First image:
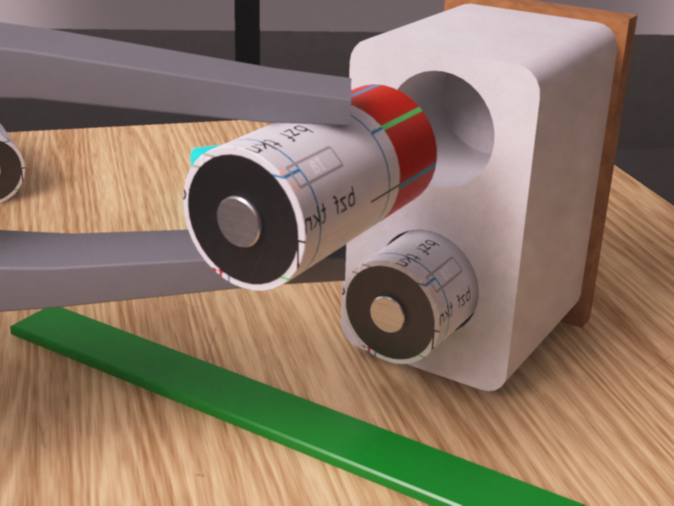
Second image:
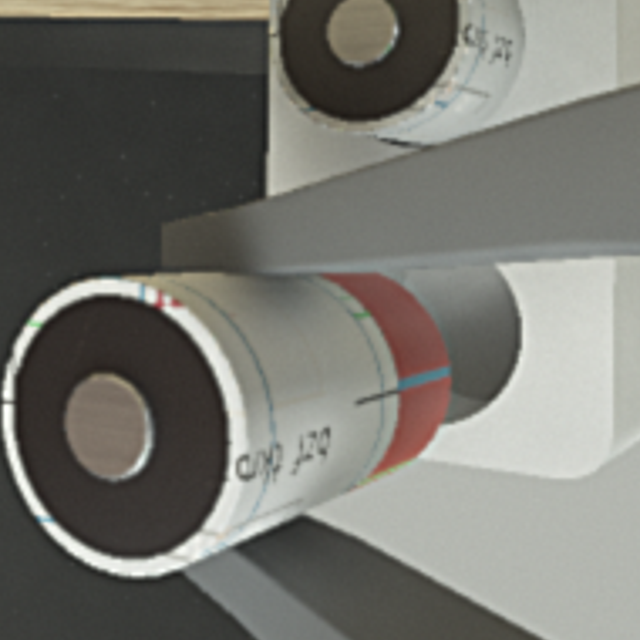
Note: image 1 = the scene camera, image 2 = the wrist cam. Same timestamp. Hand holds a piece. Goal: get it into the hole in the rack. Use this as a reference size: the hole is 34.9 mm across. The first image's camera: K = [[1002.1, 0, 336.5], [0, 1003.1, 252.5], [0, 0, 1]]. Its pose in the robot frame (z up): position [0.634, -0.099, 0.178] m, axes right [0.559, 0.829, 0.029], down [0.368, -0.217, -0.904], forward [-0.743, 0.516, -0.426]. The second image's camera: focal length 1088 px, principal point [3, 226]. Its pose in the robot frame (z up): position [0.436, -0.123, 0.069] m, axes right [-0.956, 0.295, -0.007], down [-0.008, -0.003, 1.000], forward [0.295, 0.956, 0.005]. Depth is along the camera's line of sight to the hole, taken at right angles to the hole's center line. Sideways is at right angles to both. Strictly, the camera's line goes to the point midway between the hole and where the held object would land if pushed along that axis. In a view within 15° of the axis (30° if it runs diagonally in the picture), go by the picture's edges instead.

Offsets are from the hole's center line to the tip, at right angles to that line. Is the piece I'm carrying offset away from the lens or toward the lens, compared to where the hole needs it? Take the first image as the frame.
It's offset toward the lens.
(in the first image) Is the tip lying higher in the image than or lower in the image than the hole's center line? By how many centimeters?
Higher, 0.38 cm
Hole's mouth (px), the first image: [439, 130]
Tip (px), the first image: [381, 145]
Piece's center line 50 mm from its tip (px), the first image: [270, 205]
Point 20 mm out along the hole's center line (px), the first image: [406, 148]
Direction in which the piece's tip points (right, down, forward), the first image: [0.53, -0.35, 0.77]
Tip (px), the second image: [342, 371]
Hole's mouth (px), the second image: [417, 327]
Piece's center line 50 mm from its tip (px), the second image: [165, 412]
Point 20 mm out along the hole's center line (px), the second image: [372, 336]
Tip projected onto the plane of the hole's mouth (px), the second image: [420, 352]
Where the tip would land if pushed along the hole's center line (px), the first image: [438, 115]
